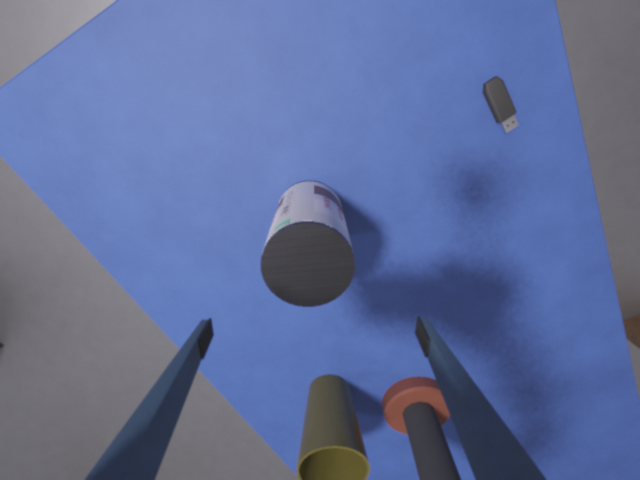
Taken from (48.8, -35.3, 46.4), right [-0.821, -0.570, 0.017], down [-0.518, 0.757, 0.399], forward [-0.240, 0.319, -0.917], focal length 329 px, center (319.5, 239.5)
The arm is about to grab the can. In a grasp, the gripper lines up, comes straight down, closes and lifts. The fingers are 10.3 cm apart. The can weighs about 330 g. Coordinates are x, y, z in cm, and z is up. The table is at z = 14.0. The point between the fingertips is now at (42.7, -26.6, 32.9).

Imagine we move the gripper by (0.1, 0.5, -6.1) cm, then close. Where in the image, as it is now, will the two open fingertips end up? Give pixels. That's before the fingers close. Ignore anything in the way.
(233, 272) and (384, 272)

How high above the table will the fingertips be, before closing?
12.8 cm

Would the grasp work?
No

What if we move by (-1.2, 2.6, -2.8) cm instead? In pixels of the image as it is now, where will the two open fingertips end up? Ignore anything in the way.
(224, 334) and (390, 332)

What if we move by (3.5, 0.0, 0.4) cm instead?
(142, 297) and (361, 296)

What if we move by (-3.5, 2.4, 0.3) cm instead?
(248, 388) and (436, 386)

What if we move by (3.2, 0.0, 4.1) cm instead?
(103, 358) and (382, 355)

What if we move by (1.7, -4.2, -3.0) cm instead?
(237, 224) and (427, 223)

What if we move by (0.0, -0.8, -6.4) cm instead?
(245, 257) and (396, 256)

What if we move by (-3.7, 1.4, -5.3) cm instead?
(272, 316) and (420, 314)

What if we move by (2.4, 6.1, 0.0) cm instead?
(122, 381) and (310, 379)
